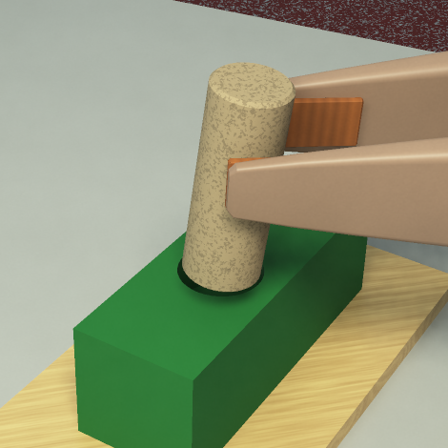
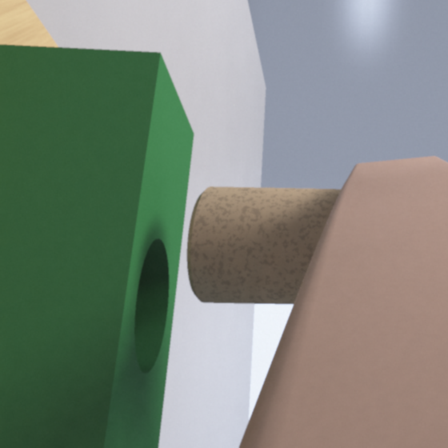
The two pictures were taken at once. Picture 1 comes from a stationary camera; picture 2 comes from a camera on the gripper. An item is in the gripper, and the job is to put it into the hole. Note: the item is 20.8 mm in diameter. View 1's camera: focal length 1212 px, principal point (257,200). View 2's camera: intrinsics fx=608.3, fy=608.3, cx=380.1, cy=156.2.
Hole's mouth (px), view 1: (220,269)
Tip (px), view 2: (203,243)
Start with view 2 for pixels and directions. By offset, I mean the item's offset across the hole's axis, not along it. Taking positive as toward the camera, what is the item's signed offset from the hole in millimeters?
+4 mm
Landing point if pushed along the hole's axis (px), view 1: (220,295)
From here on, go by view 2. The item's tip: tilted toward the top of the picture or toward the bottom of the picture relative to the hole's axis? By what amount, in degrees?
0 degrees
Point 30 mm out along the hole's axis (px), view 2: (318,305)
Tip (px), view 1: (221,269)
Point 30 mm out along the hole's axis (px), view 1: (223,176)
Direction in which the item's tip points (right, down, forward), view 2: [-1.00, -0.02, 0.00]
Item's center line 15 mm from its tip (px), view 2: (286,245)
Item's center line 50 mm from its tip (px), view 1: (248,105)
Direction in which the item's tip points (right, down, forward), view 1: [-0.15, 0.81, 0.56]
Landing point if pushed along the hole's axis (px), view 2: (153,242)
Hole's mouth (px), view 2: (153,304)
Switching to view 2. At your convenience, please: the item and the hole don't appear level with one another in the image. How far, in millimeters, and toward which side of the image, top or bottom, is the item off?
Toward the top, 11 mm
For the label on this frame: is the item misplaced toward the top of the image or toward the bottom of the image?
Top
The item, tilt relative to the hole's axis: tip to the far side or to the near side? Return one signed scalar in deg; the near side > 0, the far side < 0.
-6
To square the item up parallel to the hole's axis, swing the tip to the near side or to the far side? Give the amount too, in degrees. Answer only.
Near side, 6 degrees
